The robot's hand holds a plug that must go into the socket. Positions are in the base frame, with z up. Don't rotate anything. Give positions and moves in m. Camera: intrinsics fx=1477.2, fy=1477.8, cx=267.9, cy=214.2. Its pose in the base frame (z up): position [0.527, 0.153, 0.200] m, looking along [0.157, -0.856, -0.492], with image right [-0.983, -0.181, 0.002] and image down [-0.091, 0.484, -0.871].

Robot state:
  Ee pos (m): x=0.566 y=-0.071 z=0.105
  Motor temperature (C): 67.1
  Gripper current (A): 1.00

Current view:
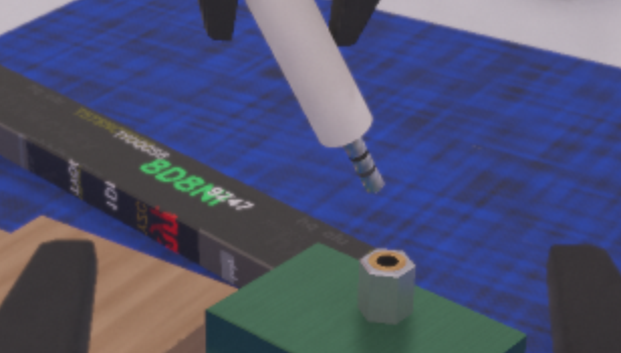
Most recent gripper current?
1.00 A

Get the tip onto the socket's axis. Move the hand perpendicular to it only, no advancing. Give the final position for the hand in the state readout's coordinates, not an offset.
x=0.563 y=-0.070 z=0.105

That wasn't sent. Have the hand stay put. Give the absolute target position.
x=0.566 y=-0.071 z=0.105
